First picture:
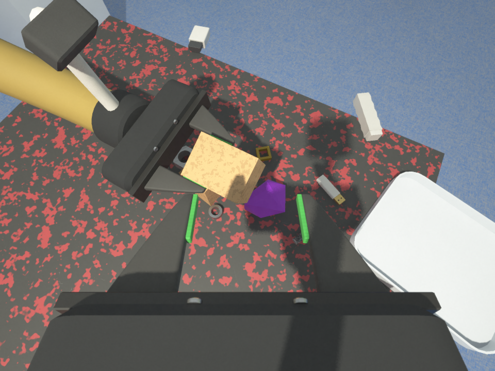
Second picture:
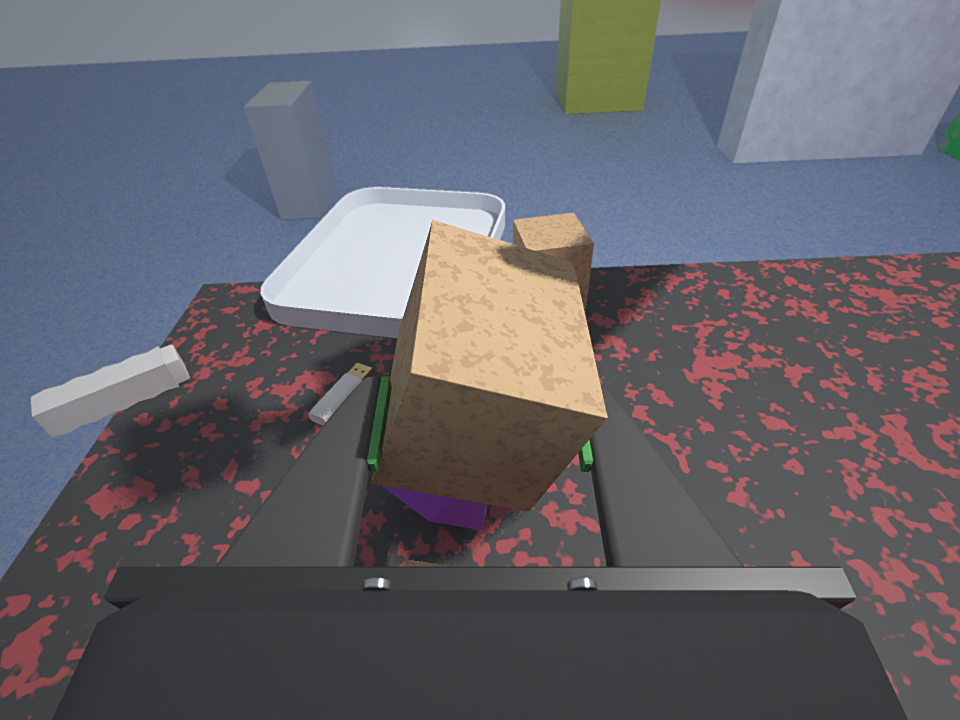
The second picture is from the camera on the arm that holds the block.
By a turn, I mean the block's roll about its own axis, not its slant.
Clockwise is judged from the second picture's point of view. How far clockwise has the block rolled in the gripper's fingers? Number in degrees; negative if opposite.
19
